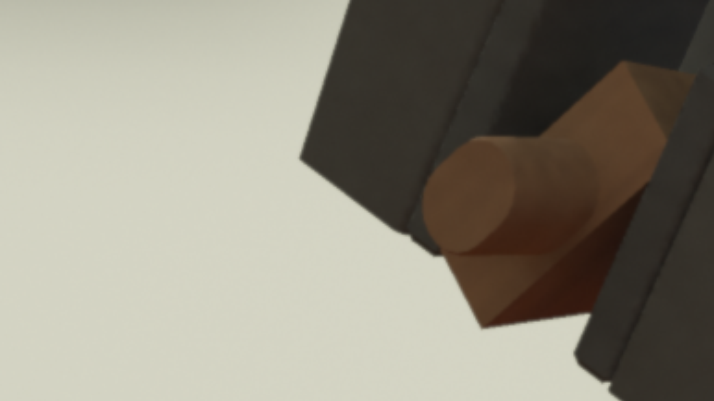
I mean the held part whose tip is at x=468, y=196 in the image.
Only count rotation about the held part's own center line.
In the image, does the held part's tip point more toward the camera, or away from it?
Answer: toward
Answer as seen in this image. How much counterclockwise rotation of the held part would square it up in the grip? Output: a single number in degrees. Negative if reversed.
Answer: 26
